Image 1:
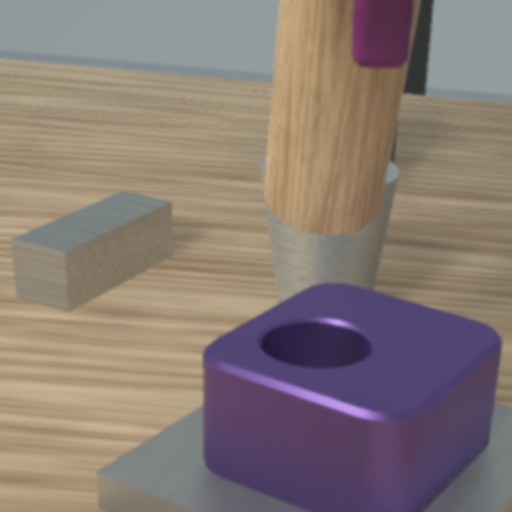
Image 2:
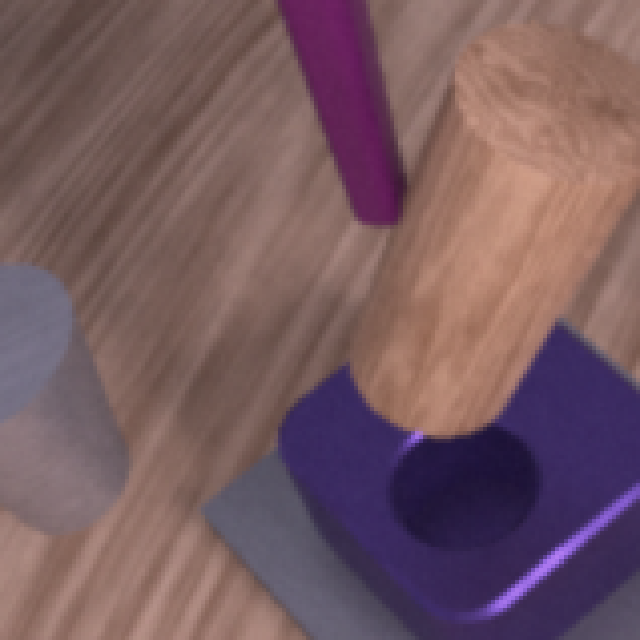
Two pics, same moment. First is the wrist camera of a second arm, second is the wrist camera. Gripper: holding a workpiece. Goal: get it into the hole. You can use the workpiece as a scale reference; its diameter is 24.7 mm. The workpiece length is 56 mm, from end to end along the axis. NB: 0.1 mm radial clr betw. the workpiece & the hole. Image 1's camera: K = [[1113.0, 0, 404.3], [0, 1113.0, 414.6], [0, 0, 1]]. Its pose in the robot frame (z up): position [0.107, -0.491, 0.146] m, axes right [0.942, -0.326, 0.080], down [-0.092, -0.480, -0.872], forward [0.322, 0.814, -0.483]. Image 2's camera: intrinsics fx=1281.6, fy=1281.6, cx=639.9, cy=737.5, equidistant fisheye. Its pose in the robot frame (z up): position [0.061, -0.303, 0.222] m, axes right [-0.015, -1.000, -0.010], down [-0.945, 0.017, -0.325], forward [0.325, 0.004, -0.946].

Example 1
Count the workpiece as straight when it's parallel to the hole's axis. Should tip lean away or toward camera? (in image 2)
toward
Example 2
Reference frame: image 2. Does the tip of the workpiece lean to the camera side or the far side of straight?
It leans to the far side, by 9°.
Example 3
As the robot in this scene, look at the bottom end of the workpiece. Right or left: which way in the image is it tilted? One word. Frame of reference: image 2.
left
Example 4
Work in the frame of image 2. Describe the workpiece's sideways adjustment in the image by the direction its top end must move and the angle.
Left, 21°
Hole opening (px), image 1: [316, 341]
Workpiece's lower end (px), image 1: [323, 194]
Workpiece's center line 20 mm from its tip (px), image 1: [333, 116]
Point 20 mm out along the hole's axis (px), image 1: [320, 258]
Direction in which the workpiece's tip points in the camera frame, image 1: [-0.16, 0.61, 0.77]
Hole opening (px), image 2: [463, 480]
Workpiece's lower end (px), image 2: [432, 361]
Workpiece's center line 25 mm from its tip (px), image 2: [481, 261]
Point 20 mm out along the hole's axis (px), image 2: [446, 414]
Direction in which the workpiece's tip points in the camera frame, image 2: [-0.38, 0.27, 0.88]
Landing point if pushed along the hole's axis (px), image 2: [463, 480]
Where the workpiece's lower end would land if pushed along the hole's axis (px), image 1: [316, 341]
